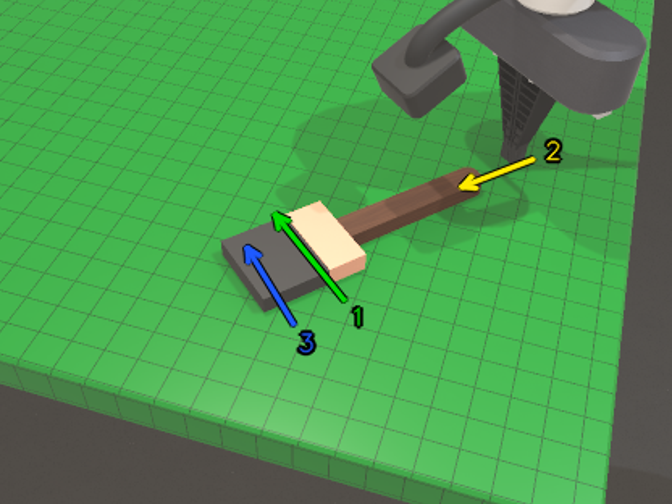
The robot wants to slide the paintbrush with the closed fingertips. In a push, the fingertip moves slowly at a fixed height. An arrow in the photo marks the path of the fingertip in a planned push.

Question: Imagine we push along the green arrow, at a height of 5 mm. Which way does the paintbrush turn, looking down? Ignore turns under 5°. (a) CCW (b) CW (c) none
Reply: b
